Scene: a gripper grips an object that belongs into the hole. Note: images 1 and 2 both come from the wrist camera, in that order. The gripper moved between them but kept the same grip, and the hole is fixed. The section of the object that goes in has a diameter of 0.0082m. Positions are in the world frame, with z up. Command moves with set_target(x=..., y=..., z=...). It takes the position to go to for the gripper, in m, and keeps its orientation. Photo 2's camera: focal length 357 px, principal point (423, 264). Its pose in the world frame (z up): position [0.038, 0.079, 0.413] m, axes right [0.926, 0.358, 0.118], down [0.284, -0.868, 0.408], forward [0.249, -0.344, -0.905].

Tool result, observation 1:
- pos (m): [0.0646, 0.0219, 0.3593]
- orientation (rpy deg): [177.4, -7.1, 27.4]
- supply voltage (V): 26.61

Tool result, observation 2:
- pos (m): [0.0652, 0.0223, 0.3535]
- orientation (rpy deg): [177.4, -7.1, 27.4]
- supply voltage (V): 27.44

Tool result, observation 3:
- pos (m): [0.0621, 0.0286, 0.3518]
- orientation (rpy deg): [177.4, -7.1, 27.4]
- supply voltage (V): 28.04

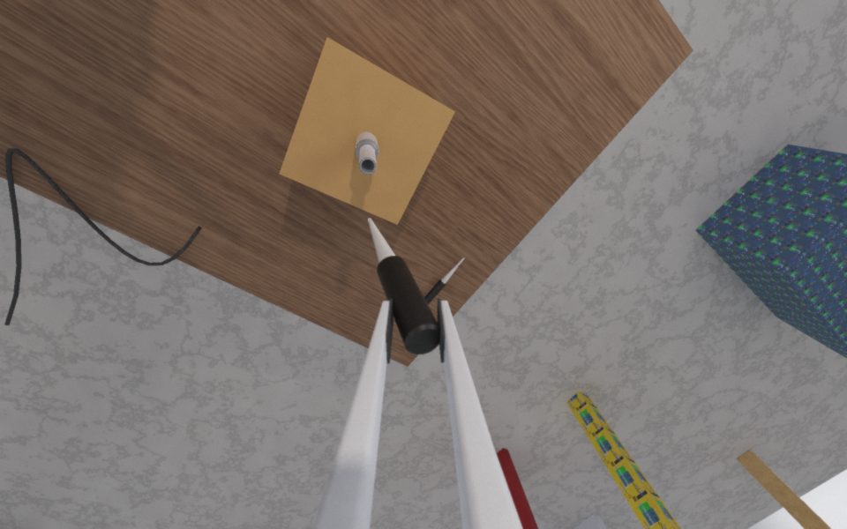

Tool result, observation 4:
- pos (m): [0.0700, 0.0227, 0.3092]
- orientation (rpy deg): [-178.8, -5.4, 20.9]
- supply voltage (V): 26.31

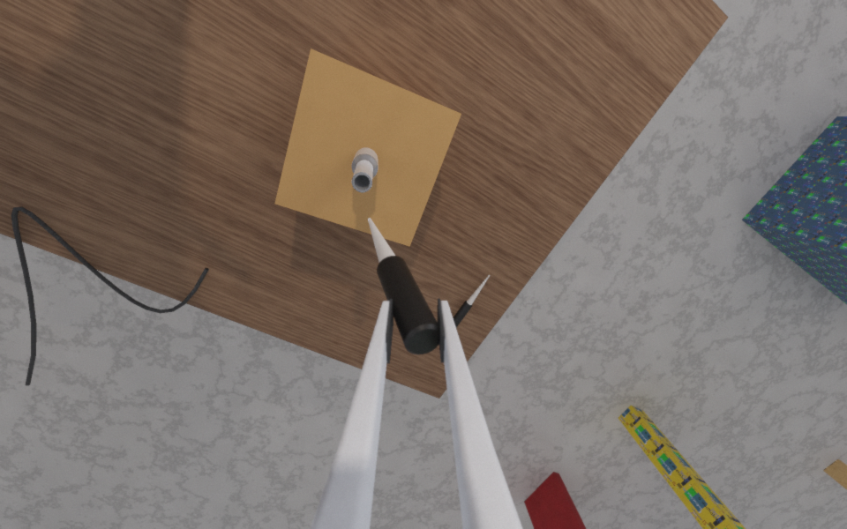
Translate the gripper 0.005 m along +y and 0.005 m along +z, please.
set_target(x=0.0700, y=0.0277, z=0.3142)

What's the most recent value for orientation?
[-178.8, -5.4, 20.9]

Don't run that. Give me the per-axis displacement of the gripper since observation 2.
[0.0048, 0.0004, -0.0443]
